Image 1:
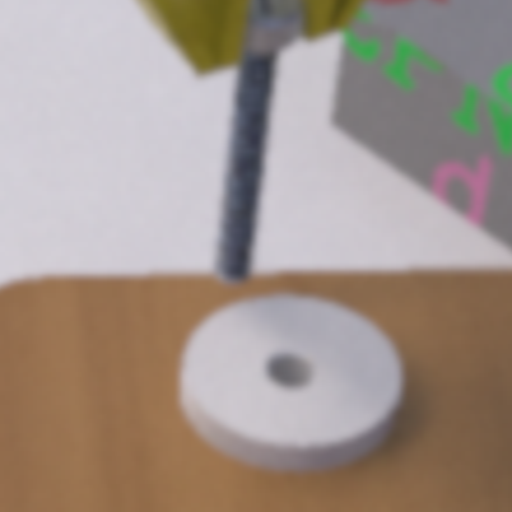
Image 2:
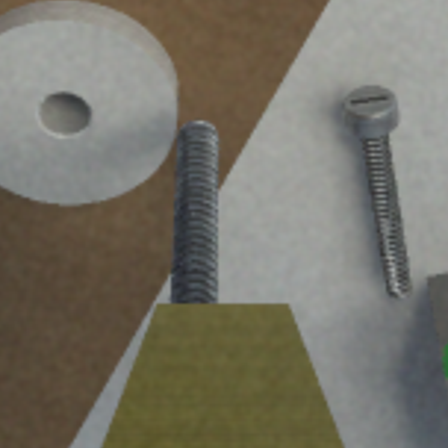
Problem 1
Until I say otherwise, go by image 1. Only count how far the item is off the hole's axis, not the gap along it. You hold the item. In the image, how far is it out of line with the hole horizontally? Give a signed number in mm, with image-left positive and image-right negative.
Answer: +5.4 mm
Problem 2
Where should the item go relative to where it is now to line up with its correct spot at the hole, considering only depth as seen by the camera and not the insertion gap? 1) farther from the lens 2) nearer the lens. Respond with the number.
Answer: 2
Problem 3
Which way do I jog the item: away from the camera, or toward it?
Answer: toward
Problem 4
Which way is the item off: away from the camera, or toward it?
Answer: away
